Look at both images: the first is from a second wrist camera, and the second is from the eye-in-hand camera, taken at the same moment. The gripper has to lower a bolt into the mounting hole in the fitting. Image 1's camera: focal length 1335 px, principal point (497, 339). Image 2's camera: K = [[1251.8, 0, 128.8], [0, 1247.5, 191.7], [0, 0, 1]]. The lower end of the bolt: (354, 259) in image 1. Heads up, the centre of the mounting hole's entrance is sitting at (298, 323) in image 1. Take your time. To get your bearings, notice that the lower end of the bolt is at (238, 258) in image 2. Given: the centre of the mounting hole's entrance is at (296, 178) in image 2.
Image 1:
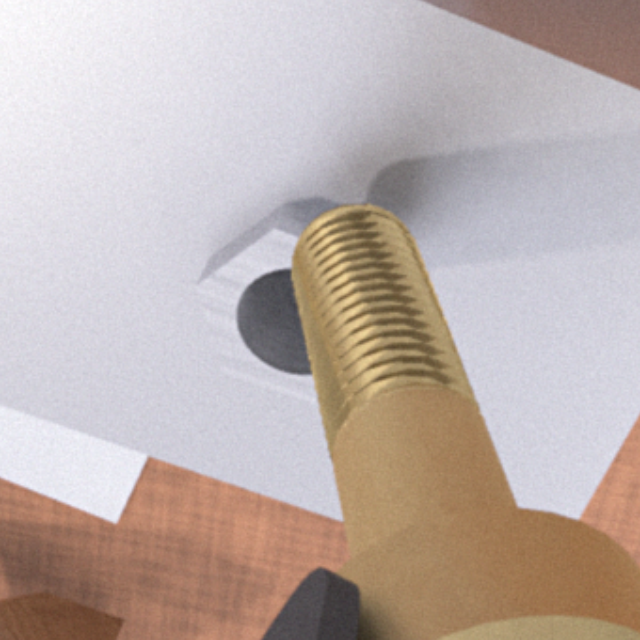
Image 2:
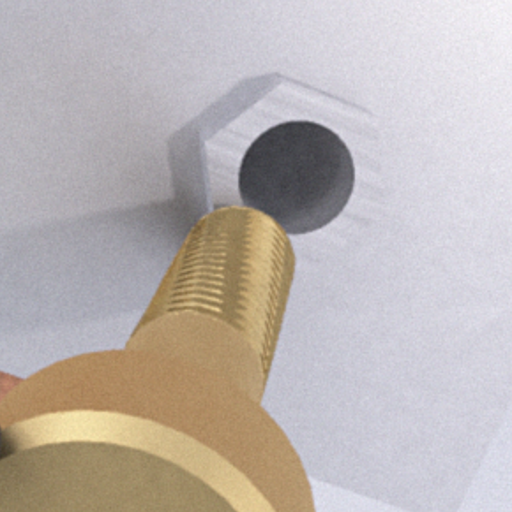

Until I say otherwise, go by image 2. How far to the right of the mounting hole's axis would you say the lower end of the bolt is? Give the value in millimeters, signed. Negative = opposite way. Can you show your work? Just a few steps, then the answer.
Leading end at (238, 258), mounting hole at (296, 178)
Gap along the axis ≈ 2.6 mm
Pushed straight in, it lands at (236, 254)
Its miss has a component of 57.9 px to the left
Scale that way ≈ 5.69 px/mm
Offset = 57.9 / 5.69 = 10.2 mm
So: -10.2
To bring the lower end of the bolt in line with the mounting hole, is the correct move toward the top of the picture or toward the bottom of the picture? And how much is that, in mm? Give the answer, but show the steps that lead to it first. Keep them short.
Leading end at (238, 258), mounting hole at (296, 178)
Gap along the axis ≈ 2.6 mm
Pushed straight in, it lands at (236, 254)
Its miss has a component of 75.1 px toward the bottom of the picture
Scale that way ≈ 5.54 px/mm
Offset = 75.1 / 5.54 = 13.6 mm
So: 13.6 mm up
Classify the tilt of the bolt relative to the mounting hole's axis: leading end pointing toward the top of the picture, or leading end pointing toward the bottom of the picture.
Up
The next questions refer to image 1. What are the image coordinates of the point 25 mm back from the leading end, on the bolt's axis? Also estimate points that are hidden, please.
(378, 340)
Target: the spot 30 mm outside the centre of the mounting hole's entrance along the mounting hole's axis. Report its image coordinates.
(261, 433)
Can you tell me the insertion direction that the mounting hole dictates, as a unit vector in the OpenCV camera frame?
[0.05, -0.54, 0.84]
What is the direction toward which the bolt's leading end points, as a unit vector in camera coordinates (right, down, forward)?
[-0.22, -0.50, 0.84]
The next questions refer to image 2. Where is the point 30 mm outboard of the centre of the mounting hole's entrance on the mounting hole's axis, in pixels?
(336, 223)
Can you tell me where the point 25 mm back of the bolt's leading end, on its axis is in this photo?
(219, 308)
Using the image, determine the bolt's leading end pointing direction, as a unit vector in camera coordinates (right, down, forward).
[0.21, -0.26, 0.94]
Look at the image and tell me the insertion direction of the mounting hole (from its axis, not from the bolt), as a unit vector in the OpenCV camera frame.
[-0.07, -0.24, 0.97]
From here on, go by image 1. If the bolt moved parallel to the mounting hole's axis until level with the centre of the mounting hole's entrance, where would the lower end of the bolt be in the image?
(356, 251)
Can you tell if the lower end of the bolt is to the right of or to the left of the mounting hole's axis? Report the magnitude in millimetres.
5.3 mm right
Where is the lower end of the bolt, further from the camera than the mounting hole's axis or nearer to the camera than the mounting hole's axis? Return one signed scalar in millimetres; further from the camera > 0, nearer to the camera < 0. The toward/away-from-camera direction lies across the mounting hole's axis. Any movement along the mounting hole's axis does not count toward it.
-16.1
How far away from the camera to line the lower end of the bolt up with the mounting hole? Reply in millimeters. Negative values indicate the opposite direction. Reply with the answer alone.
+16.1
